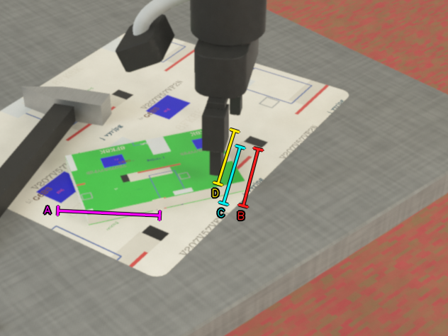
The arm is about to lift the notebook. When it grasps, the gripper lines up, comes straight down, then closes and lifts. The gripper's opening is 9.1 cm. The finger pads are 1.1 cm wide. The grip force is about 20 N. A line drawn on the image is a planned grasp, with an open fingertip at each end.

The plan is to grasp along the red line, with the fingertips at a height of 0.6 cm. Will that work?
No.
